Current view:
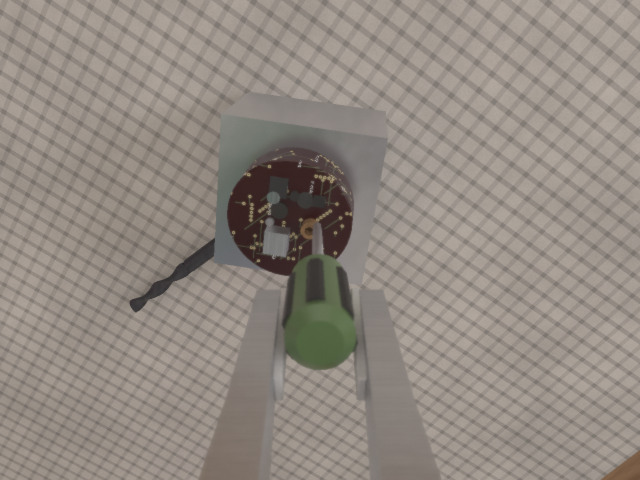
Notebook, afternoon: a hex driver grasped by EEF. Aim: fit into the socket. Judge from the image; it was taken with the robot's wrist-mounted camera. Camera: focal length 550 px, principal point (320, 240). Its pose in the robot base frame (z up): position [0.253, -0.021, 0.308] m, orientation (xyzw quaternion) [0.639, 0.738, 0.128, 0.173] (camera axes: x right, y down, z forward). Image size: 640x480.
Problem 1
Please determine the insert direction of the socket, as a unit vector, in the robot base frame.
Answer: [0.00, 0.00, -1.00]

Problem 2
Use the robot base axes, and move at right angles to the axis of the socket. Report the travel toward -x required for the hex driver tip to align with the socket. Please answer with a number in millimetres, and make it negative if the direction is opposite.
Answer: -3.9

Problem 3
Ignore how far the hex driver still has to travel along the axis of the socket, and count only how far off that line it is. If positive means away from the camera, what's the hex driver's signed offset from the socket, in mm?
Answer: -4.2 mm

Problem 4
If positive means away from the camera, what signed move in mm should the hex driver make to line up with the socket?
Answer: +4.2 mm

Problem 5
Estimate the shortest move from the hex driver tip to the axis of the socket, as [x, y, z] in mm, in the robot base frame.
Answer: [3.9, -3.2, 0.0]

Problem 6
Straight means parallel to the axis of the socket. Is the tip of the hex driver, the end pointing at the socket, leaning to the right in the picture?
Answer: No

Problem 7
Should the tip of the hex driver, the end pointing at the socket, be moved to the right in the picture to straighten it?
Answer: Yes

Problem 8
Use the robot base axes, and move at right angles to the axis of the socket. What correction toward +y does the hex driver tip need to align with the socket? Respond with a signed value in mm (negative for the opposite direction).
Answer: -3.2

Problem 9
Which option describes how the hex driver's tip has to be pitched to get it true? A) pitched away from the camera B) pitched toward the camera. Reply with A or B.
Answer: B

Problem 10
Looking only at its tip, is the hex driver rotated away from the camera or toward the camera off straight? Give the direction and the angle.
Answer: Away from the camera, 10.5°

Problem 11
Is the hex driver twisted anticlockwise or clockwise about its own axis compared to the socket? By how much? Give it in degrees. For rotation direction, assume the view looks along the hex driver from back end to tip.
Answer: Can't tell exactly from this view: probably between 9.0 degrees clockwise and 20.0 degrees anticlockwise. A closer look or another angle would help.

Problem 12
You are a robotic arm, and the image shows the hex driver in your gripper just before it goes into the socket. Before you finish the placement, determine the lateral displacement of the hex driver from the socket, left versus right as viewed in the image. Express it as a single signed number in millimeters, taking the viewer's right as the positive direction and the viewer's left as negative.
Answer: +2.7 mm

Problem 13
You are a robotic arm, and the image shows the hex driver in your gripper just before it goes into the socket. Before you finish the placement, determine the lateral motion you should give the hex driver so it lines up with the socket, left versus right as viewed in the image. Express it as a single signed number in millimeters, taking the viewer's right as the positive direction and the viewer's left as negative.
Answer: -2.7 mm

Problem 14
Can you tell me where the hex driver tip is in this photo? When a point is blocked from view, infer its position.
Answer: (317, 226)

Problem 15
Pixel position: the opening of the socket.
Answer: (309, 231)

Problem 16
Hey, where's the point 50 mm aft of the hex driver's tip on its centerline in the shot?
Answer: (318, 260)

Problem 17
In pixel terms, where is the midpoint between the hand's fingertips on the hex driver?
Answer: (320, 298)

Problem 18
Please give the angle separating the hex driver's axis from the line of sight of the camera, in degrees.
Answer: 13.5 degrees

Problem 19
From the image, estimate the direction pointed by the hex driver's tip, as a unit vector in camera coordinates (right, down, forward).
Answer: [-0.01, -0.26, 0.97]

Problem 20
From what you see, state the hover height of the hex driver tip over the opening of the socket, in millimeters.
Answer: 1.7 mm

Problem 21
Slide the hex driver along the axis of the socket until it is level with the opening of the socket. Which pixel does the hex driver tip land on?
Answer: (317, 224)
